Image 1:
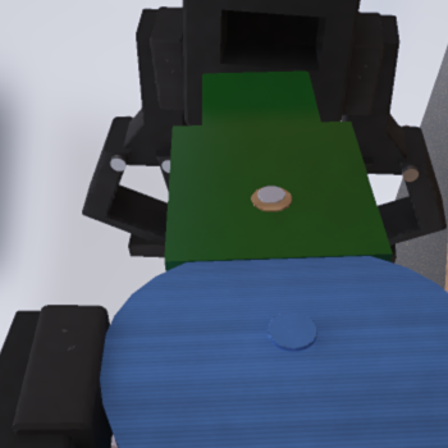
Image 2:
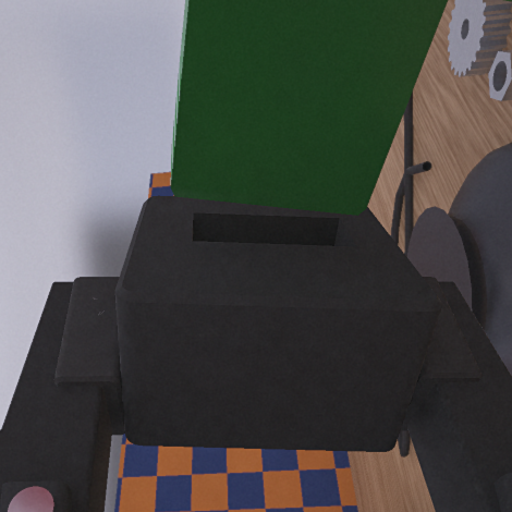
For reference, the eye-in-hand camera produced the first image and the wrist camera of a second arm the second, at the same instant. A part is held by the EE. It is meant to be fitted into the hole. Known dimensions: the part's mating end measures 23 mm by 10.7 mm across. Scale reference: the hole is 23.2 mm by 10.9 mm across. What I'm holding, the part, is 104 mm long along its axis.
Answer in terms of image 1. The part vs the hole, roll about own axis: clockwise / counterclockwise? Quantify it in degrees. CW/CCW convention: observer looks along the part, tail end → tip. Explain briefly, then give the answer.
Across its tip, its midline runs from [206, 96] to [303, 94]
Matched to the hole, that would run from [206, 93] to [303, 97]
So it's rolled about 3° counterclockwise
=> counterclockwise, 3°
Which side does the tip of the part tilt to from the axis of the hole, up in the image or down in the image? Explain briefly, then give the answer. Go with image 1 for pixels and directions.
Tip at [255, 95]
50 mm back along its center line: [271, 236]
If it were straight, that would be at [244, 194]
The difference has a component of 44.4 px down in the image
At about 5.55 px/mm, that's 44.4 / 5.55 = 8.0 mm
Its tail end leans asin(8.0 / 50) = 9° that way, so its tip points up in the image
=> up
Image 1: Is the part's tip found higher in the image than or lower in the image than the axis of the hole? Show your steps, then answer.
Tip at [255, 95], hole at [271, 41]
Gap along the axis ≈ 9.3 mm
Pushed straight in, it lands at [256, 82]
Its miss has a component of 41.8 px down in the image
Scale that way ≈ 4.74 px/mm
Offset = 41.8 / 4.74 = 8.8 mm
=> lower
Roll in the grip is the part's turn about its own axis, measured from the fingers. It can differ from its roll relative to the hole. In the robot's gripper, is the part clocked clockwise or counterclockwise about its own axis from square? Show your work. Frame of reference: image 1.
Across its tip, its midline runs from [206, 96] to [303, 94]
Square in the fingers, that would run from [206, 93] to [303, 97]
So it's rolled about 3° counterclockwise
=> counterclockwise
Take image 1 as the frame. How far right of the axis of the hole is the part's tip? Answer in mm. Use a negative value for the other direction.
-3.4
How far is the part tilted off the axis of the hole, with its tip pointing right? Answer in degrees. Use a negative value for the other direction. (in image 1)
-5
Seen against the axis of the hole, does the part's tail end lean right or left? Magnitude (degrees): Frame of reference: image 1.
right, 5°
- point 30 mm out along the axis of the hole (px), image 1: [269, 80]
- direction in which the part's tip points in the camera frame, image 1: [-0.05, -0.78, 0.63]
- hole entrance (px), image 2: [270, 228]
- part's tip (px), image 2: [262, 185]
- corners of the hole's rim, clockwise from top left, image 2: [193, 212], [339, 218], [356, 246], [191, 241]
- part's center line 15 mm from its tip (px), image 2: [293, 53]
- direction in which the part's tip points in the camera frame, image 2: [-0.14, 0.75, 0.65]
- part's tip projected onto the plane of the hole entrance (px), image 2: [256, 254]
